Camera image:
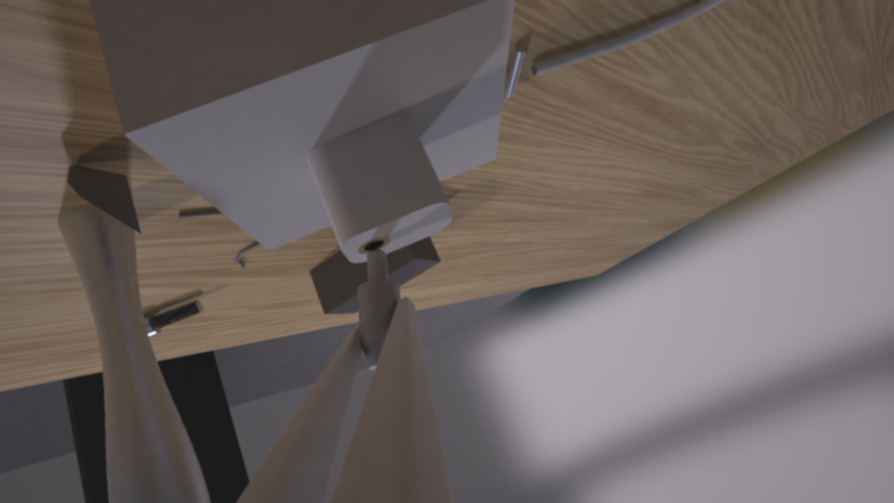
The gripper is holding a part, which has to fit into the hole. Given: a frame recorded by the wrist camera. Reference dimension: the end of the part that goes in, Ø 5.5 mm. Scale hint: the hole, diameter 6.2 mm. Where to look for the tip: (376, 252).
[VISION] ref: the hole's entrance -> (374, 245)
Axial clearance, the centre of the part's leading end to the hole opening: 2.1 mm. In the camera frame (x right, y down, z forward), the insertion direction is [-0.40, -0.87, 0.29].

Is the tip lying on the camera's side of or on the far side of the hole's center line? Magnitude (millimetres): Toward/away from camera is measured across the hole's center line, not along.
0 mm
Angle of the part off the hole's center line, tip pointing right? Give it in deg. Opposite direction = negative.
16
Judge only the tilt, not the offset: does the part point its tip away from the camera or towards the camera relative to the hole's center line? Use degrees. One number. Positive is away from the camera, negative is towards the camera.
7
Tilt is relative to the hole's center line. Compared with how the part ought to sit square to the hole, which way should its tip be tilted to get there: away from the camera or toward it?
Toward it
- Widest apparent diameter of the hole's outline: 22 px
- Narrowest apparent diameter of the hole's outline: 8 px
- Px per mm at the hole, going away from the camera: 1.2
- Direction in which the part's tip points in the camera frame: [-0.12, -0.90, 0.42]
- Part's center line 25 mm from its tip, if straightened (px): (408, 332)
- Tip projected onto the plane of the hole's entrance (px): (373, 245)
